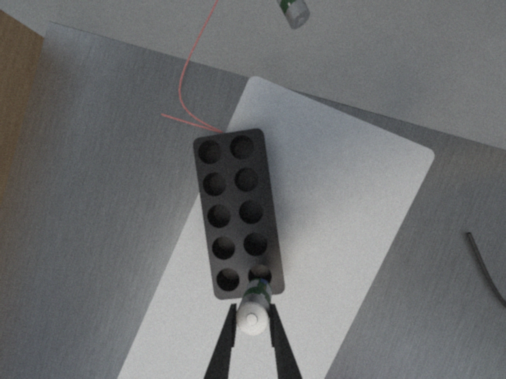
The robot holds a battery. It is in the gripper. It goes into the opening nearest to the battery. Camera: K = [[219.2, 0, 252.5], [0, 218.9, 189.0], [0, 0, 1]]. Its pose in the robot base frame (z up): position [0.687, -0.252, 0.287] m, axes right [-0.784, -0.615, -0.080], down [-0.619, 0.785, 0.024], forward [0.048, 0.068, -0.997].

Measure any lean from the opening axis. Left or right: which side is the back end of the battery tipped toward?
Left
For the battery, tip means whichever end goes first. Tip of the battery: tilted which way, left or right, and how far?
4° to the right
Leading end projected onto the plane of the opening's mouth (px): (260, 276)
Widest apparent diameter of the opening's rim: 24 px
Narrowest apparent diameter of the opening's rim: 23 px
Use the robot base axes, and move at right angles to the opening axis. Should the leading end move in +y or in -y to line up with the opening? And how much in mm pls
0.5 mm +y
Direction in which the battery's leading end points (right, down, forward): [0.14, 0.02, 0.99]
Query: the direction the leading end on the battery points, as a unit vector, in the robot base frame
[-0.08, 0.00, -1.00]
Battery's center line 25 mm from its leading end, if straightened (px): (257, 304)
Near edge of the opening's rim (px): (261, 264)
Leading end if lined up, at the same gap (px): (258, 290)
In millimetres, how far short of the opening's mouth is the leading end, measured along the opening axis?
Can't tell exactly from this far: roughly 27 to 56 mm. A closer look would settle it.
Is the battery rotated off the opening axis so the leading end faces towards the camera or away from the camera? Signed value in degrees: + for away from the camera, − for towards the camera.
2
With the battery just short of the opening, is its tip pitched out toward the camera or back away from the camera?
Back away from the camera
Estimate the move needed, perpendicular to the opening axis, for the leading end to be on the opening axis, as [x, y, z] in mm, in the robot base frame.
[1.0, 0.5, 0.0]
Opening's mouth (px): (259, 276)
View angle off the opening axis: 23°
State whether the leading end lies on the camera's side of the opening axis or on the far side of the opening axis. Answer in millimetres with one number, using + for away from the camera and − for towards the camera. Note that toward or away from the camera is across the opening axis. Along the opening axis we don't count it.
0.1
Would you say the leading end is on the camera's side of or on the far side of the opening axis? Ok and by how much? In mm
0.1 mm to the far side
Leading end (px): (259, 291)
